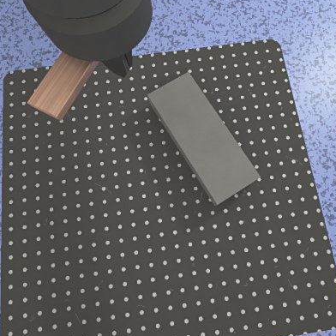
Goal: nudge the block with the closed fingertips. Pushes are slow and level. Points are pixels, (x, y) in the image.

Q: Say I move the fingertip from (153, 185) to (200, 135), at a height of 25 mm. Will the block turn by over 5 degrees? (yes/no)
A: no
